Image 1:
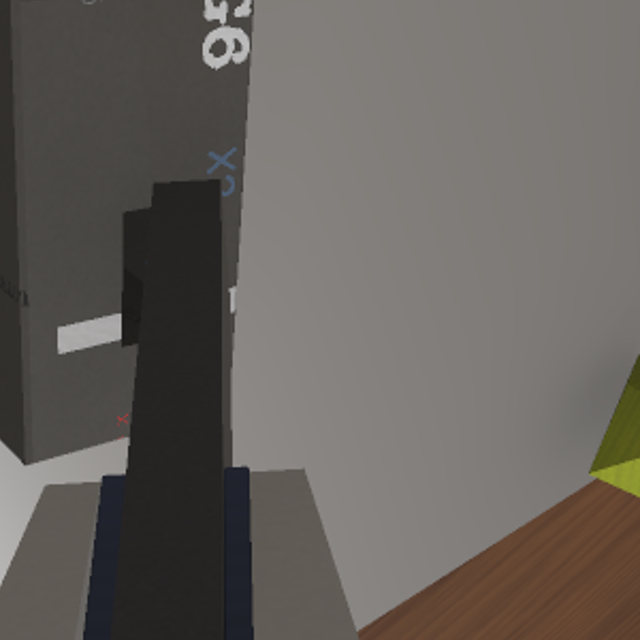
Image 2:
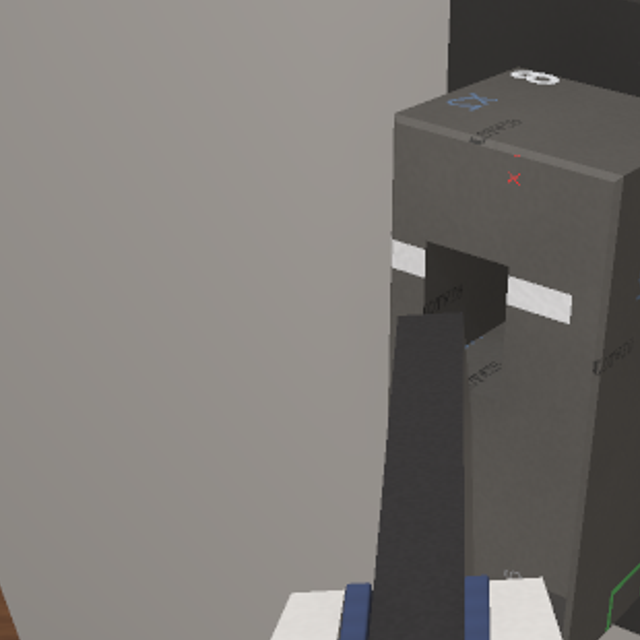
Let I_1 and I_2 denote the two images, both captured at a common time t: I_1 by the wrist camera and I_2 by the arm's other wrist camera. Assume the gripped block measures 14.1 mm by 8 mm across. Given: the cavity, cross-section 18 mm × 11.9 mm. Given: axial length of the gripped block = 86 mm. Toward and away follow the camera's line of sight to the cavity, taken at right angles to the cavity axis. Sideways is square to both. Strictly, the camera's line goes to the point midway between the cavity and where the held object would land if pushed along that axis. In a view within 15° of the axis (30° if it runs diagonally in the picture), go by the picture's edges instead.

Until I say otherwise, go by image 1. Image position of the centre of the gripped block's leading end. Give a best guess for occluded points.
(192, 234)

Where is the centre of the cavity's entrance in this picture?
(164, 272)

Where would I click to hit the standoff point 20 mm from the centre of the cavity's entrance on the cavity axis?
(254, 340)

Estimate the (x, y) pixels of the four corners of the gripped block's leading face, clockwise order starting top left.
(158, 185), (216, 181), (225, 280), (169, 284)

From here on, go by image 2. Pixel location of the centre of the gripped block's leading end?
(435, 364)

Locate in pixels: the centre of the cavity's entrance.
(463, 322)

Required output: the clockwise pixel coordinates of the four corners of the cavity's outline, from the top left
(426, 240), (509, 266), (499, 401), (421, 374)

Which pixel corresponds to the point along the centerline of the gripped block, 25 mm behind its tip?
(432, 461)

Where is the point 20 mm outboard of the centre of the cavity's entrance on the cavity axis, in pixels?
(368, 379)

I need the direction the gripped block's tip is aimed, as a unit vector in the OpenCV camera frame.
[-0.06, -0.57, 0.82]

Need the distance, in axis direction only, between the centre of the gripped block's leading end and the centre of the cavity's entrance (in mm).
2.3

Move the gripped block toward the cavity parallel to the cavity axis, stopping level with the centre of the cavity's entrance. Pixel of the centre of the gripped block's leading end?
(445, 358)

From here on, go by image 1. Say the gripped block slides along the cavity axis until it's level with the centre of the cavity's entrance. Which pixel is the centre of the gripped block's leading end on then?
(182, 226)

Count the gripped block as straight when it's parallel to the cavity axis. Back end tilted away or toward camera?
toward

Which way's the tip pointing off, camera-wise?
Away from the camera.

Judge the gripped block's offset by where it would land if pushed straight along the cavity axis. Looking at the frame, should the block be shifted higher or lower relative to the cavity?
Lower

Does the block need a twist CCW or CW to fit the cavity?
It needs a 7° twist CW.

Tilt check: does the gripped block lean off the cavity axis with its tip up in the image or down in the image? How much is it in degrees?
21° up
